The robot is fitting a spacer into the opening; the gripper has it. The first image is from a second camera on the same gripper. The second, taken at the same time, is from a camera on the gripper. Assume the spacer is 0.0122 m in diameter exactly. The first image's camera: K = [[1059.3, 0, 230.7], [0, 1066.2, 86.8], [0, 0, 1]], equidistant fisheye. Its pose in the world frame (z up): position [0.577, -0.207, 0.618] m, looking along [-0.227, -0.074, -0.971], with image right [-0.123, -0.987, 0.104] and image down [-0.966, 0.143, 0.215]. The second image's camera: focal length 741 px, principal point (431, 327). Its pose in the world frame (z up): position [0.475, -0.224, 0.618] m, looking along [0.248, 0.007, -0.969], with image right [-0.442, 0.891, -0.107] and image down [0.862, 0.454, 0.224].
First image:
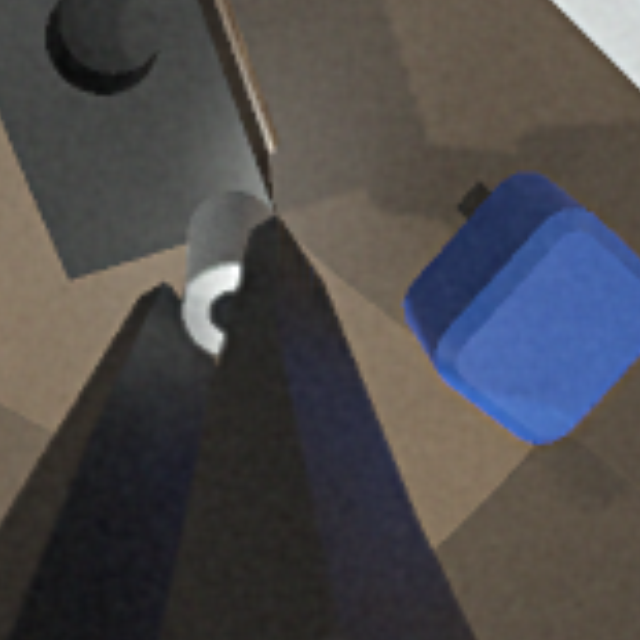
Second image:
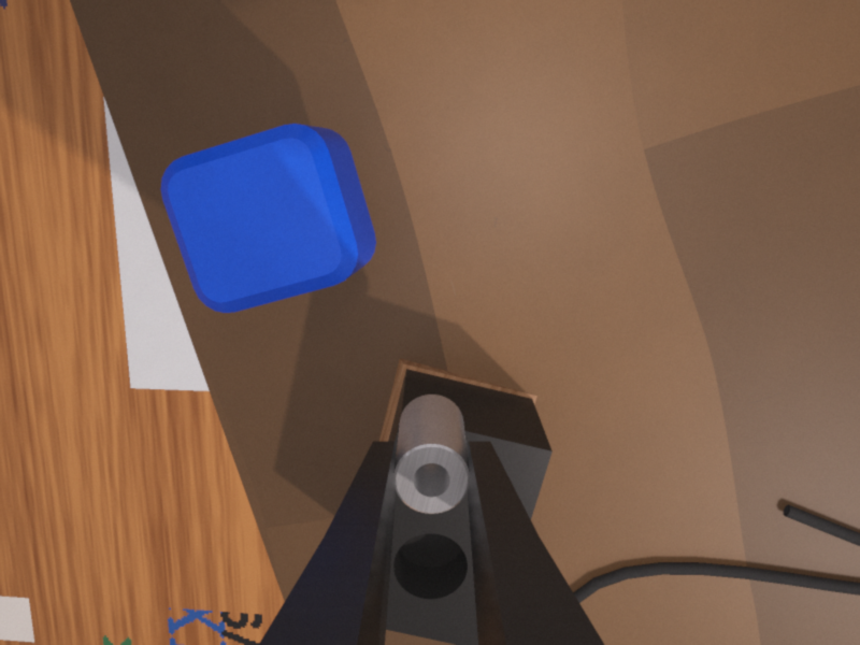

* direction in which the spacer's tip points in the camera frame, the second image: [0.00, -0.25, 0.97]
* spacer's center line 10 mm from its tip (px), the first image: (233, 264)
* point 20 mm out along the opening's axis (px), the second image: (430, 630)
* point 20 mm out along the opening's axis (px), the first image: (80, 76)
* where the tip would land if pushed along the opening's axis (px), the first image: (233, 230)
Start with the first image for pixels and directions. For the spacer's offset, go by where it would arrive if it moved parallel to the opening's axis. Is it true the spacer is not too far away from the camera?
No
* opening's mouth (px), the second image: (430, 566)
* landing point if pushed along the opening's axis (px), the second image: (431, 422)
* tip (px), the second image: (431, 424)
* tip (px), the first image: (233, 234)
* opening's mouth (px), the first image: (102, 38)
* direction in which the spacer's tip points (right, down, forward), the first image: [0.00, -0.25, 0.97]
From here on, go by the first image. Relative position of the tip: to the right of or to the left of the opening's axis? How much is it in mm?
right, 21.7 mm
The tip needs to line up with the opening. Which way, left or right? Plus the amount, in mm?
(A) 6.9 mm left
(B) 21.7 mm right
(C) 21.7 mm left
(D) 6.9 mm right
C
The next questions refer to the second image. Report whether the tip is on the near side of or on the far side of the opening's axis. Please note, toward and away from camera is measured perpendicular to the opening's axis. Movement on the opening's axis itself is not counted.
near side
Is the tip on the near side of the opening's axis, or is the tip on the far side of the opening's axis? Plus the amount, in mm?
near side, 31.2 mm
